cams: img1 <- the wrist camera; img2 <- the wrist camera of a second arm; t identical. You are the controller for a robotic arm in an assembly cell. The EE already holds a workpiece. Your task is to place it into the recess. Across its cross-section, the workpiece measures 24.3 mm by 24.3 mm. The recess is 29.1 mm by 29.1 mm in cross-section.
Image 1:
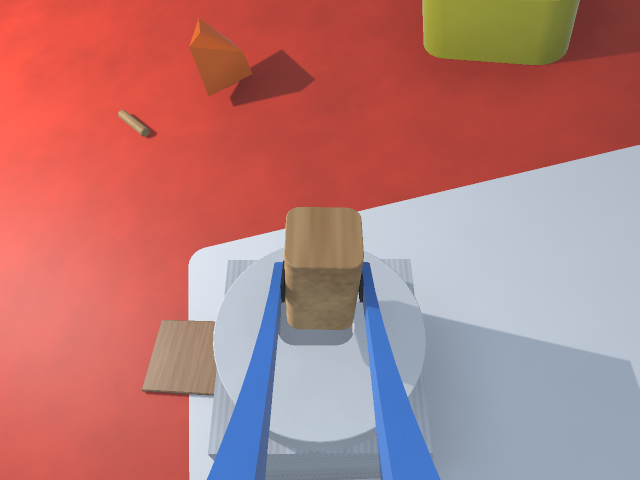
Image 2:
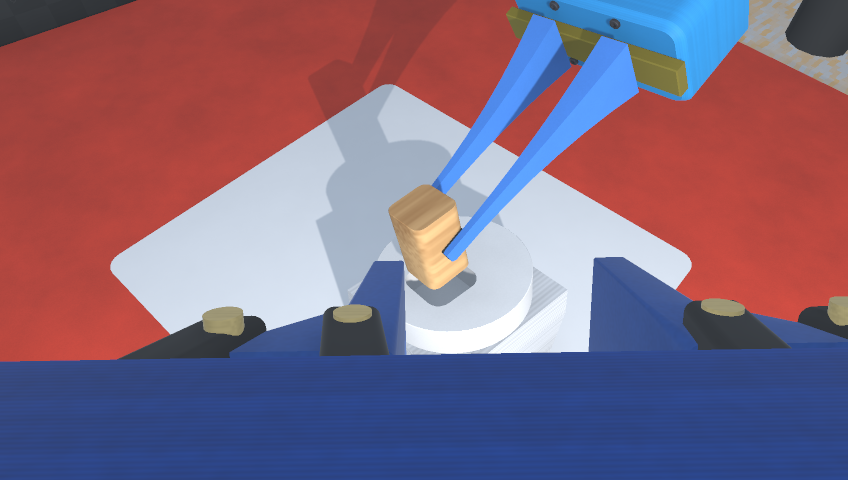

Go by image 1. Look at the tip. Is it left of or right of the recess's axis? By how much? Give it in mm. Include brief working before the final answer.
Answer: Tip at (320, 300), recess at (315, 309)
Gap along the axis ≈ 8.1 mm
Pushed straight in, it lands at (320, 310)
Its miss has a component of 4.4 px right
Scale that way ≈ 2.59 px/mm
Offset = 4.4 / 2.59 = 1.7 mm
So: 1.7 mm right
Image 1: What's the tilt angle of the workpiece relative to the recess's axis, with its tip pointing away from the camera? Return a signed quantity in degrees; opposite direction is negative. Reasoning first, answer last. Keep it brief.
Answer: Tip at (320, 300)
30 mm back along its center line: (323, 253)
If it were straight, that would be at (320, 259)
The difference has a component of 7.1 px away from the camera
At about 2.65 px/mm, that's 7.1 / 2.65 = 2.7 mm
Its rear end leans asin(2.7 / 30) = 5° that way, so its tip points towards the camera
So: -5
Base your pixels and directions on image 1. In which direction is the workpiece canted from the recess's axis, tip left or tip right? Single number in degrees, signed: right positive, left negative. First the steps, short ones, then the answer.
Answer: Tip at (320, 300)
30 mm back along its center line: (323, 253)
If it were straight, that would be at (320, 259)
The difference has a component of 2.8 px right
At about 3.08 px/mm, that's 2.8 / 3.08 = 0.9 mm
Its rear end leans asin(0.9 / 30) = 2° that way, so its tip points left
So: -2
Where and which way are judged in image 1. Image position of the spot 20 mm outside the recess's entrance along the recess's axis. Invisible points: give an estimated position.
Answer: (315, 285)
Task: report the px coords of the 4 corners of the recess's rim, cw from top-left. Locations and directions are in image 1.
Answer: (279, 276), (352, 276), (355, 345), (276, 345)
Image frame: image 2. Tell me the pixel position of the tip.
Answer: (437, 265)
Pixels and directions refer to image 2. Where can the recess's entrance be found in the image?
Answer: (440, 278)
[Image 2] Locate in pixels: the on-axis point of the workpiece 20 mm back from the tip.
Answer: (429, 236)
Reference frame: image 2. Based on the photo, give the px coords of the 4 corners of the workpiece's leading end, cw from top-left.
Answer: (403, 267), (440, 239), (472, 263), (434, 293)
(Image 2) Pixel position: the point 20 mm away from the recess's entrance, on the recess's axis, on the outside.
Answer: (437, 249)
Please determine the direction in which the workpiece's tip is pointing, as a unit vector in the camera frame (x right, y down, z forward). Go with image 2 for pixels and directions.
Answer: [0.20, 0.69, 0.69]
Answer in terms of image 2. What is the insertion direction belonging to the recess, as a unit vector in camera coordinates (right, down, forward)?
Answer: [0.11, 0.73, 0.68]
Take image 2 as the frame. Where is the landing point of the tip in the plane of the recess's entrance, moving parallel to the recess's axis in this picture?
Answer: (438, 276)
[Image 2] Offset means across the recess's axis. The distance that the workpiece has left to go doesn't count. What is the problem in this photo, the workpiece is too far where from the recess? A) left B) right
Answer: A
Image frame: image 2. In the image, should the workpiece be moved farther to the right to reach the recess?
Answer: Yes
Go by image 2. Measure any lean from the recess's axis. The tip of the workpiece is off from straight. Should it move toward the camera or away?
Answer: toward
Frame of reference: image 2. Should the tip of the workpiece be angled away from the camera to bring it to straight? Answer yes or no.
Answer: no
